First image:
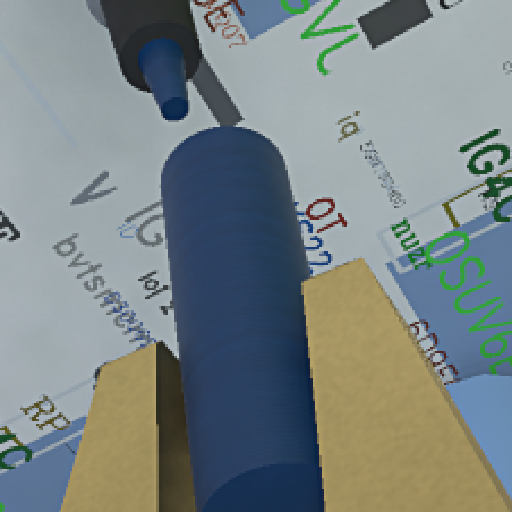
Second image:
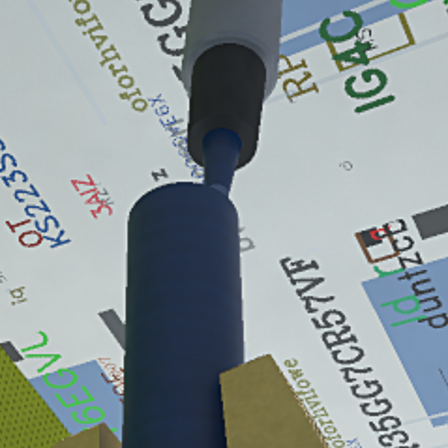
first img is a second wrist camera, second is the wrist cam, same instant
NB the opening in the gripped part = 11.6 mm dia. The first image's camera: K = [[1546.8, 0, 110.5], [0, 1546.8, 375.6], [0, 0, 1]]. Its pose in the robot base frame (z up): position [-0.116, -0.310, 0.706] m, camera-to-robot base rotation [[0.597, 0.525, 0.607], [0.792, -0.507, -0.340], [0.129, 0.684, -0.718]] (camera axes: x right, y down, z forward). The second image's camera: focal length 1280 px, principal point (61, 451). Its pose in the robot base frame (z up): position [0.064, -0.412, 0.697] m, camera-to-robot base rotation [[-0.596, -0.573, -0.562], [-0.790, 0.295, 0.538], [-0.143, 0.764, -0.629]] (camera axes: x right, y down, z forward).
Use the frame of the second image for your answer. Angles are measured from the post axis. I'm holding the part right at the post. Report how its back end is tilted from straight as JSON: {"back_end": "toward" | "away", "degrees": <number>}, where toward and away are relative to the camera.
{"back_end": "away", "degrees": 4}

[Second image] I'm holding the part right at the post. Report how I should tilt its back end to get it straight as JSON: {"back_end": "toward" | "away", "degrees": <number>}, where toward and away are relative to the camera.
{"back_end": "toward", "degrees": 4}
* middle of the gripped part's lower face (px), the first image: (223, 179)
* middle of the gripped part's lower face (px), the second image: (182, 221)
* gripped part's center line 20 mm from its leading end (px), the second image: (184, 343)
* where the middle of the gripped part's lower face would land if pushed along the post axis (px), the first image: (207, 129)
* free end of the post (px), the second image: (216, 194)

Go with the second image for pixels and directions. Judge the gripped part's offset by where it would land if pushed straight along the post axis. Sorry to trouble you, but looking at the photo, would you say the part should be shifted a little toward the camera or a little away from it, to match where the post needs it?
away

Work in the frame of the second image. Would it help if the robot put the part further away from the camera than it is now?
Yes
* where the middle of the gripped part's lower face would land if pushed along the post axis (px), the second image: (189, 173)
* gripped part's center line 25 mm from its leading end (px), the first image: (247, 320)
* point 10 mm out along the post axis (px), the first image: (190, 161)
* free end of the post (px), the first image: (175, 109)
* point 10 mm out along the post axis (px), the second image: (211, 244)

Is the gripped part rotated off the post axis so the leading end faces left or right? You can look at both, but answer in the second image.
left

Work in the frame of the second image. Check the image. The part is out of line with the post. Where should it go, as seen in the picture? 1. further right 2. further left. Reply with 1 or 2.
1
